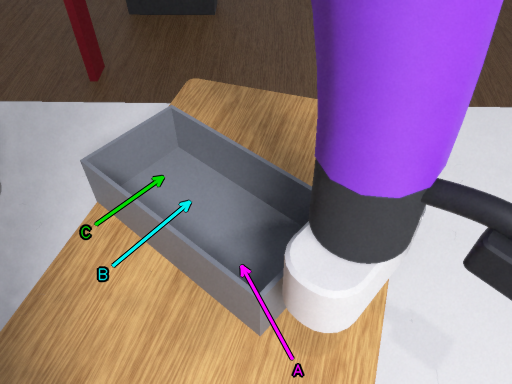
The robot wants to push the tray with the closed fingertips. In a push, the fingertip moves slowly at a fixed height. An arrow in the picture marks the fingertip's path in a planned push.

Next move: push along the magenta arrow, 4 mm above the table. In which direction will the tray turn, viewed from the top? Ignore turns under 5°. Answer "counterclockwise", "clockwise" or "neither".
neither

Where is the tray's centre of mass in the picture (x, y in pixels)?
(210, 210)
